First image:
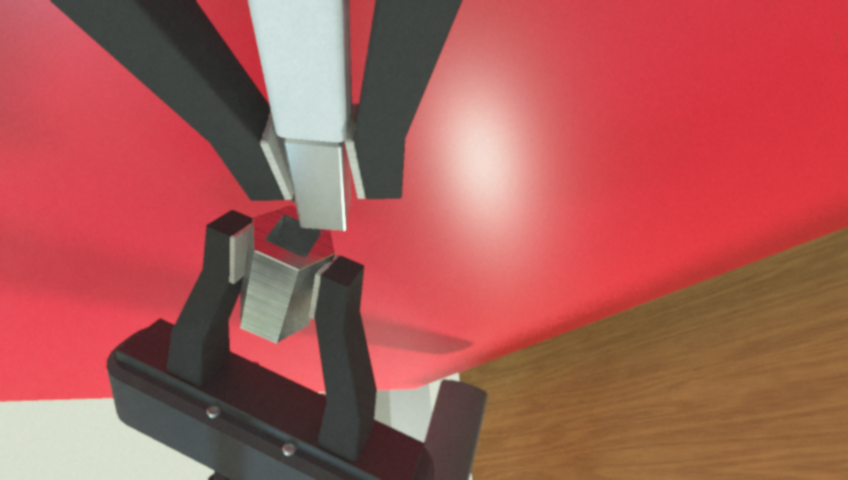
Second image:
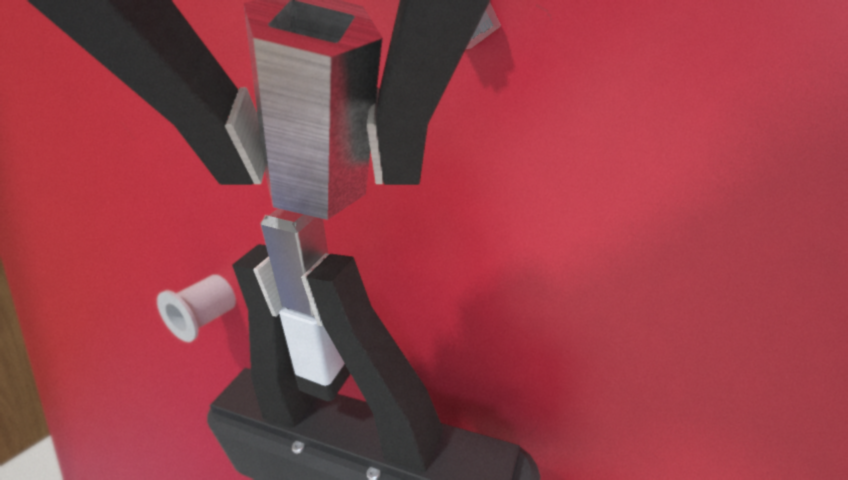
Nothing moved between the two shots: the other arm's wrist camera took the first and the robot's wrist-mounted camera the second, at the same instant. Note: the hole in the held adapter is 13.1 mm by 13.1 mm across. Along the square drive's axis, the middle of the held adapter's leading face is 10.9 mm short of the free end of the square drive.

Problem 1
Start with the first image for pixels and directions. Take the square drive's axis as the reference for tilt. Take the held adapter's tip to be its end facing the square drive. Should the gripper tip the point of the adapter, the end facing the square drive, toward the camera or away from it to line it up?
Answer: Toward the camera
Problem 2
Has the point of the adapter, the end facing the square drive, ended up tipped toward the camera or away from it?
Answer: Away from it
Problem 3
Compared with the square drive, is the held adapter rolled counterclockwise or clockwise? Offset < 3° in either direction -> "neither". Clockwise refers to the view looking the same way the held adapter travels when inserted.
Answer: counterclockwise
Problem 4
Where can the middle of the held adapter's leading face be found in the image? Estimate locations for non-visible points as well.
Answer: [294, 235]
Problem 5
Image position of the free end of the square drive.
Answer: [326, 215]
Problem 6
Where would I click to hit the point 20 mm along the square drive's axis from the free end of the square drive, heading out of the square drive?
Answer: [331, 253]
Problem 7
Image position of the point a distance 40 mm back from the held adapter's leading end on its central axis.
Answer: [275, 308]
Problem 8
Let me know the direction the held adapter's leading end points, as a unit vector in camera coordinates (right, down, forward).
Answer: [0.37, -0.65, -0.66]
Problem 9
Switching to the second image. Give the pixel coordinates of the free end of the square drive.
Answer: [290, 211]
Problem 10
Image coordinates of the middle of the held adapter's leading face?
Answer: [315, 183]
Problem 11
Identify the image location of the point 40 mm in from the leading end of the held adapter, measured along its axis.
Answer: [313, 29]
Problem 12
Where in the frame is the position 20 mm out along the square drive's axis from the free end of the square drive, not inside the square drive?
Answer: [276, 144]
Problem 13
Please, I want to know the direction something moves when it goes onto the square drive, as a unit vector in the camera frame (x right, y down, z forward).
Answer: [0.00, 0.82, 0.57]
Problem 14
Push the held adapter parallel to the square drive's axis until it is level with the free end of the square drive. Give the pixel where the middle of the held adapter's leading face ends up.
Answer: [321, 219]
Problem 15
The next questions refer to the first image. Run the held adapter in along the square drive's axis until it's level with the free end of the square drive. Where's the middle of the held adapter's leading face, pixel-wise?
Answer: [289, 213]
